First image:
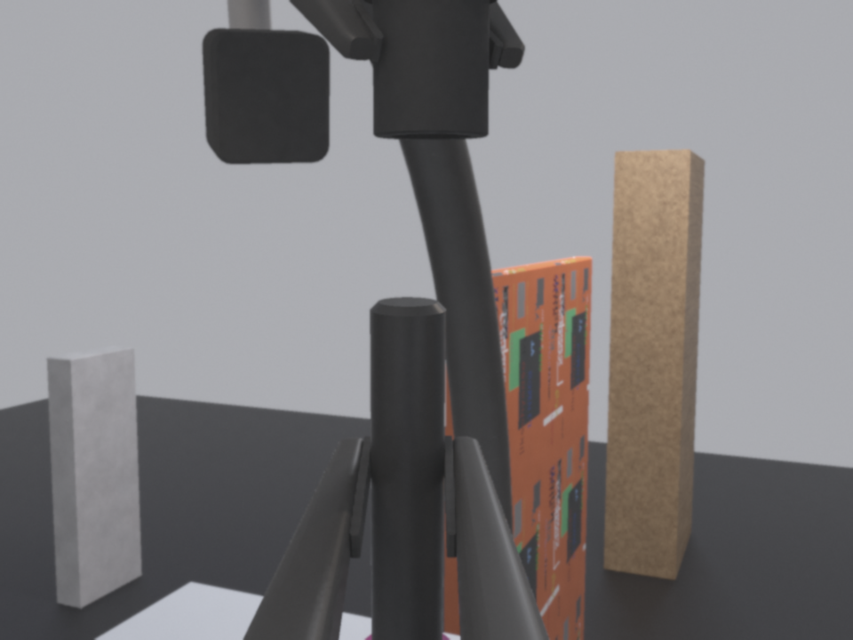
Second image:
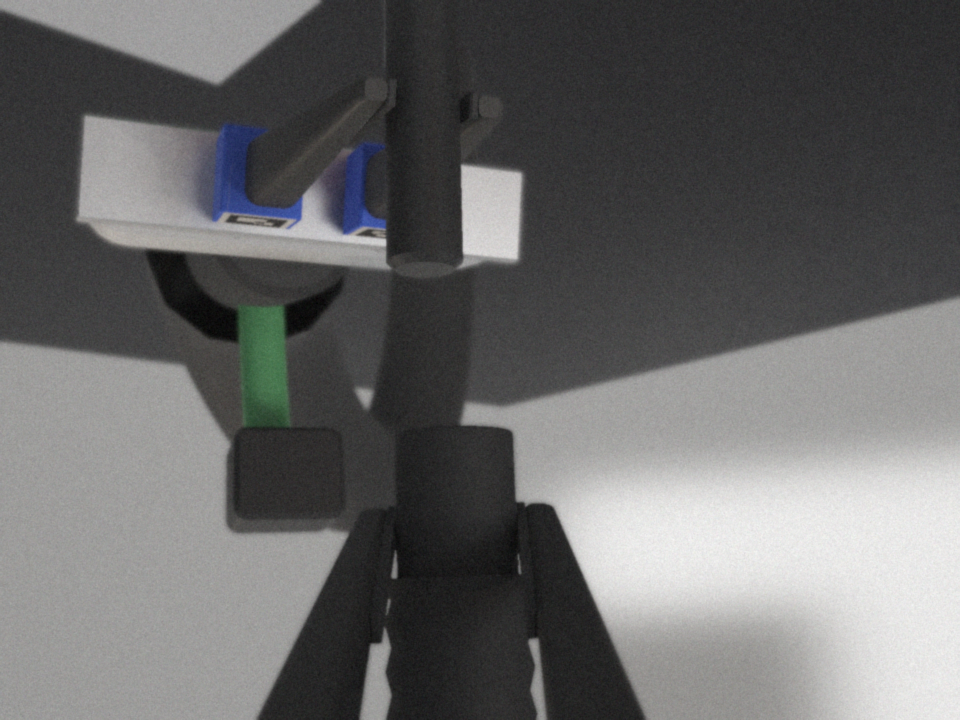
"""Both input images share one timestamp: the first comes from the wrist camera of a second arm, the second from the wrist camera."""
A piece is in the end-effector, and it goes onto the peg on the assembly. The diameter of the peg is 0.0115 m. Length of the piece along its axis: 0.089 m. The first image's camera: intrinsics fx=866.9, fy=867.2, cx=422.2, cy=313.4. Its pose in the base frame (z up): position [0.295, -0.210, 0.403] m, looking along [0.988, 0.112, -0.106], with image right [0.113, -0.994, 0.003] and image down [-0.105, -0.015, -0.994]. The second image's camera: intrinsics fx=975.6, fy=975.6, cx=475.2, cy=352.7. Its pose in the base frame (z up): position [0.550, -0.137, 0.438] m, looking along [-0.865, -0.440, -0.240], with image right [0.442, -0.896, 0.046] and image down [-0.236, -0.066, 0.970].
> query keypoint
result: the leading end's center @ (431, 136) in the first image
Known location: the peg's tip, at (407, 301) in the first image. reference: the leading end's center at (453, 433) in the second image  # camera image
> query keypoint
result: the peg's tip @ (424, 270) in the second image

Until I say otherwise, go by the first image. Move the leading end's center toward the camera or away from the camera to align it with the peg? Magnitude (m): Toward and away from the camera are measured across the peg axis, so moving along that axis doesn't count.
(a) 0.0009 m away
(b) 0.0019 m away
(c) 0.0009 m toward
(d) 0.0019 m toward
d

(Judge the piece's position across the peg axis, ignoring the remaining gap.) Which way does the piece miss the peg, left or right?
right

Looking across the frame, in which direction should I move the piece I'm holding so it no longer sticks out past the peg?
To the left.

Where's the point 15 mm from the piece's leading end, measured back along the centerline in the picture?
(430, 32)

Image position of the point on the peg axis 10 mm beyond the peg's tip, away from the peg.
(408, 235)

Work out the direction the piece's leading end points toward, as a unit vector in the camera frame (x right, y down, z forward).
[0.00, 0.99, 0.13]

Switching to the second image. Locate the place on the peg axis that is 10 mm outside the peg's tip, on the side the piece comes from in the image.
(426, 336)

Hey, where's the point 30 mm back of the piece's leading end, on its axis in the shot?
(459, 651)

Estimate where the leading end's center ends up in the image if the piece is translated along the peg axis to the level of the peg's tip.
(450, 268)

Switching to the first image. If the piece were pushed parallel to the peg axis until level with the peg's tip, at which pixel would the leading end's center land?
(429, 299)
